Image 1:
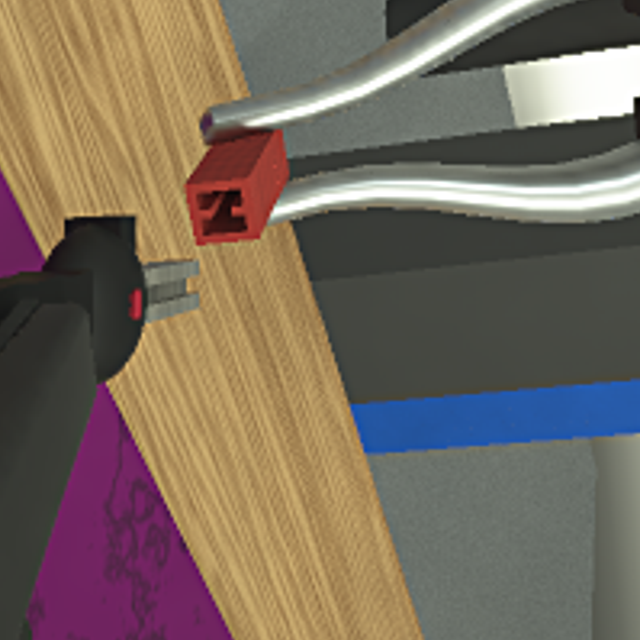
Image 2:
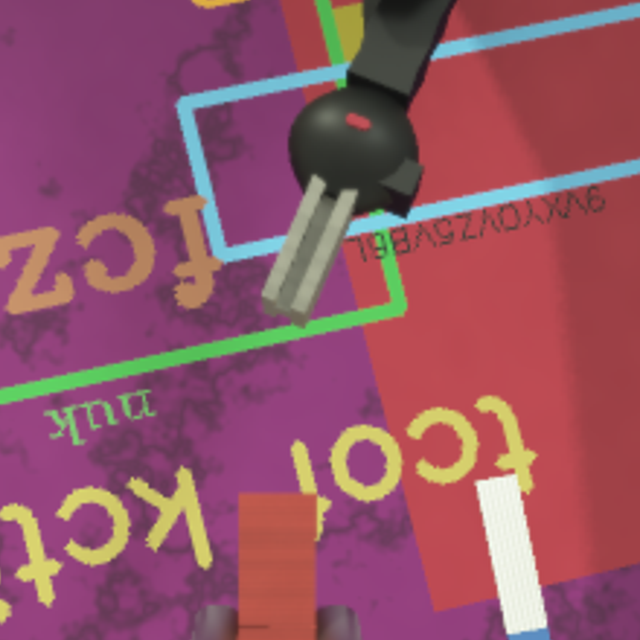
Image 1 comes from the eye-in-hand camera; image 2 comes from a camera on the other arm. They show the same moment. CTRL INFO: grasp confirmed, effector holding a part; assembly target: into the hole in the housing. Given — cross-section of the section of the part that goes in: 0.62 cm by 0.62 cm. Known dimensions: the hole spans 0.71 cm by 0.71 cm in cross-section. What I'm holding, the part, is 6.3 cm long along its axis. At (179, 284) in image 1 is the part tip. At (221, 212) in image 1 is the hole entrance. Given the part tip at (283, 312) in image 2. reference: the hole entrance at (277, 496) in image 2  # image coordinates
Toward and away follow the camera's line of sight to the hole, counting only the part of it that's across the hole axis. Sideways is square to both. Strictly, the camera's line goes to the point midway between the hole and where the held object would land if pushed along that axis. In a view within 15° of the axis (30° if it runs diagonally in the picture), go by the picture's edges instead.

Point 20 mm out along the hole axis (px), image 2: (278, 343)
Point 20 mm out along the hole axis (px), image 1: (186, 274)
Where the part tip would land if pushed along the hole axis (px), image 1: (222, 208)
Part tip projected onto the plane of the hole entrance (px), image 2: (282, 496)

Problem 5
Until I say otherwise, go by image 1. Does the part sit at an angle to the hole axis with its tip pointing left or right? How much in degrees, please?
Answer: Right, 18.5 deg

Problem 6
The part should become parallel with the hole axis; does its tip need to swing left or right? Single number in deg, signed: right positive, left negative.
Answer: -18.5

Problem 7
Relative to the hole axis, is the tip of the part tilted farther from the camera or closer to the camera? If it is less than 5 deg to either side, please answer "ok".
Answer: Farther
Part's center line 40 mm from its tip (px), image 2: (401, 41)
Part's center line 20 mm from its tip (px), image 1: (107, 300)
